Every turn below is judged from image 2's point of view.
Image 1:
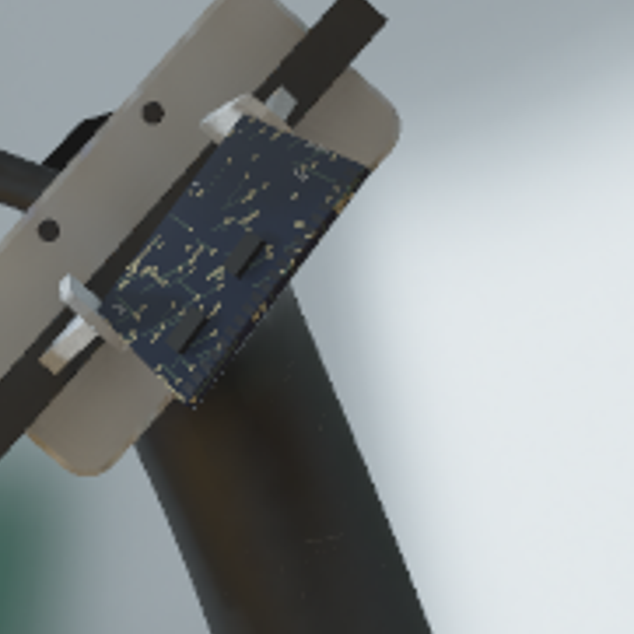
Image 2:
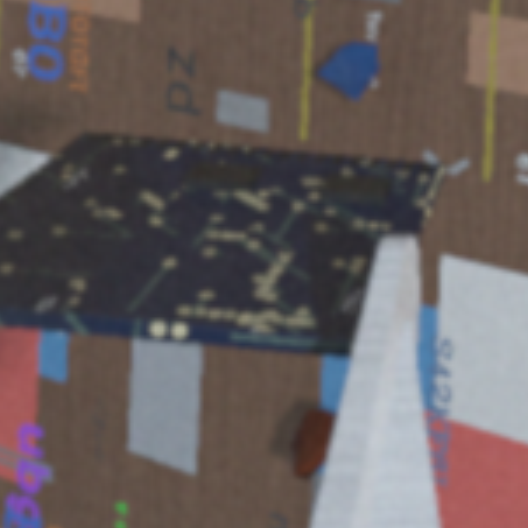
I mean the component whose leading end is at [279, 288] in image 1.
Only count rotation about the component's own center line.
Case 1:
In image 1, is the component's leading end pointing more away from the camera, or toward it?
toward
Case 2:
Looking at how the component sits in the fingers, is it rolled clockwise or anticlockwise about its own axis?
clockwise
